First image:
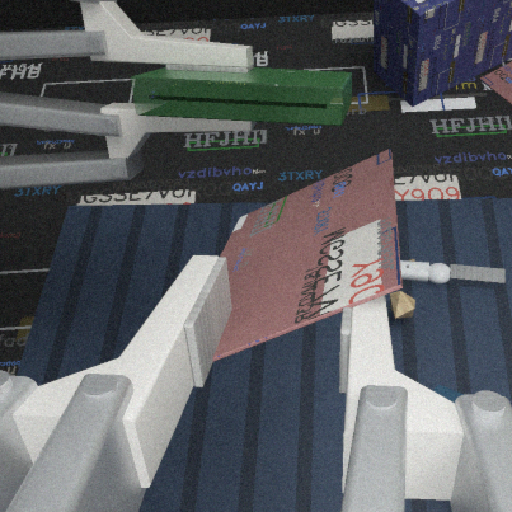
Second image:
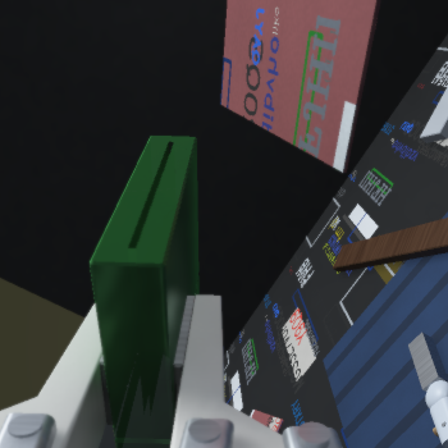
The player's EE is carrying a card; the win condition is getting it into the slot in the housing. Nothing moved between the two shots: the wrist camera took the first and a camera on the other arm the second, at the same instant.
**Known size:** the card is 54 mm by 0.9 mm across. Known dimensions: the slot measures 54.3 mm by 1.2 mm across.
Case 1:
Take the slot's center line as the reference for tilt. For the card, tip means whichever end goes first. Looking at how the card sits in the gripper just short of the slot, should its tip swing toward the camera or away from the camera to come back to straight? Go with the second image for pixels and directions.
Its tip should swing 1.6° away from the camera.

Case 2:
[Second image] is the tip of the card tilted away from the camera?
no

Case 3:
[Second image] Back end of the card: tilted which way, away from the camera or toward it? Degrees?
Away from the camera, 1.6°

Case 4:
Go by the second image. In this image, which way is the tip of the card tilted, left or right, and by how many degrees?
Left, 3.7 degrees

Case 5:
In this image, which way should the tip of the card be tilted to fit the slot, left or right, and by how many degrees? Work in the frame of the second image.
Right, 3.7 degrees

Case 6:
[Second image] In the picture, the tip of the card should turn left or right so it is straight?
right

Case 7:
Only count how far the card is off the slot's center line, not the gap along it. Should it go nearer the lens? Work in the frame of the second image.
Yes

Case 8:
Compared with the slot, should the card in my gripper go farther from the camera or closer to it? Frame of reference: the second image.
It should go closer to the camera.

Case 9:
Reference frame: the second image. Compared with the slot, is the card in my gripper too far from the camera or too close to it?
It's too far from the camera.

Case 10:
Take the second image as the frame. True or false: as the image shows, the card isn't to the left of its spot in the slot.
True
